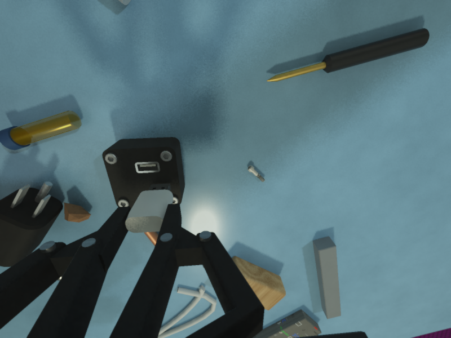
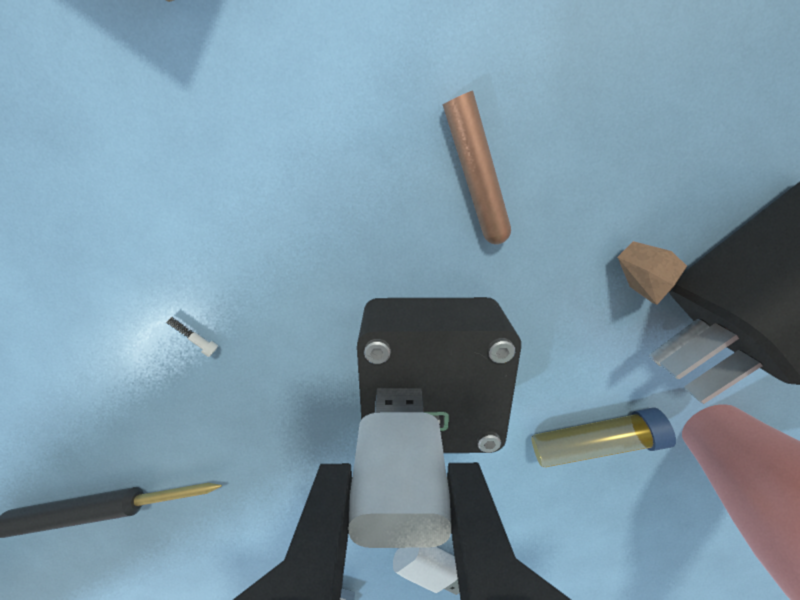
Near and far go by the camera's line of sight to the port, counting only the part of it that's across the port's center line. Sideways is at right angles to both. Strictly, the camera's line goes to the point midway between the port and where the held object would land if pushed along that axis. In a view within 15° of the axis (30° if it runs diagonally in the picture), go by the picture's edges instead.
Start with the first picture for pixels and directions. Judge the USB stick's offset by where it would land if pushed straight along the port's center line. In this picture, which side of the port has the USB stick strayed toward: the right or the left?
It has strayed toward the right.
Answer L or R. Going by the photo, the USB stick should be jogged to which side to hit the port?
L
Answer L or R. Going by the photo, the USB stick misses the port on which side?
R
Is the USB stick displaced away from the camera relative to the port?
Yes
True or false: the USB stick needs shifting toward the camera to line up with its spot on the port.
True
